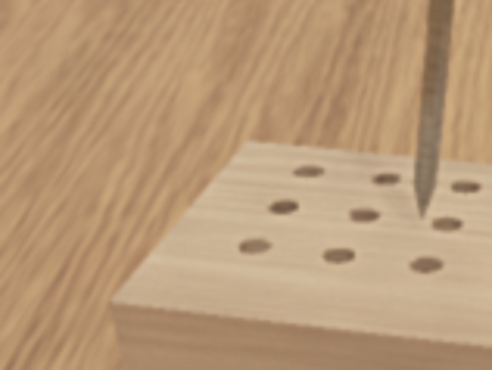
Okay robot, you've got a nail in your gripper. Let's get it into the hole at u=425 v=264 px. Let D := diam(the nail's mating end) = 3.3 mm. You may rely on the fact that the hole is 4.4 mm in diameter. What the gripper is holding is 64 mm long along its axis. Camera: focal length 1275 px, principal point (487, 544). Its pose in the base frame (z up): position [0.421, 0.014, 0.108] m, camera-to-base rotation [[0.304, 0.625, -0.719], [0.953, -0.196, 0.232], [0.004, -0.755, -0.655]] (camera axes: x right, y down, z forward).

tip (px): (421, 217)
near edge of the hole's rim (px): (426, 272)
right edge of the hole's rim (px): (442, 263)
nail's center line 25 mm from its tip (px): (438, 35)
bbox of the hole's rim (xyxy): [409, 256, 442, 272]
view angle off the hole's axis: 62°
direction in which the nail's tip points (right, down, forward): [-0.12, 0.76, 0.64]
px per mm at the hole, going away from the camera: 3.6
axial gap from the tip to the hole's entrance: 1.8 mm
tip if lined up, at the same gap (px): (425, 251)
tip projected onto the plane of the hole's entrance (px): (422, 229)

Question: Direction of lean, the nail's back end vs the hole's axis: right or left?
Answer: right

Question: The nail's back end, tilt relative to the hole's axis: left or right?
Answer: right

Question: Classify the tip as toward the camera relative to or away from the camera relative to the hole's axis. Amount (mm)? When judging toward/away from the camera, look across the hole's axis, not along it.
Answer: away, 9.9 mm

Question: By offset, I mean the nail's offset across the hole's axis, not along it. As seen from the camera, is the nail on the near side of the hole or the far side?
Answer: far

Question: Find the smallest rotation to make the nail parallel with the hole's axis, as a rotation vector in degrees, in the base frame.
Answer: [7, -1, 0]

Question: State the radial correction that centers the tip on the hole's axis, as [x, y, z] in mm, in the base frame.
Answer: [9.6, -2.2, 0.0]

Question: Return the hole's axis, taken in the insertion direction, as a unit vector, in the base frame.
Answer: [0.00, 0.00, -1.00]

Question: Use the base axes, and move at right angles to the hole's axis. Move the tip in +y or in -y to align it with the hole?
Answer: -y

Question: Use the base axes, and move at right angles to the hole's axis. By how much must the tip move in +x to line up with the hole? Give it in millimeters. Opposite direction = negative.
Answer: 9.6

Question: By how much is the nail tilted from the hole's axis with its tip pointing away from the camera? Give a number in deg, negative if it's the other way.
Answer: -1
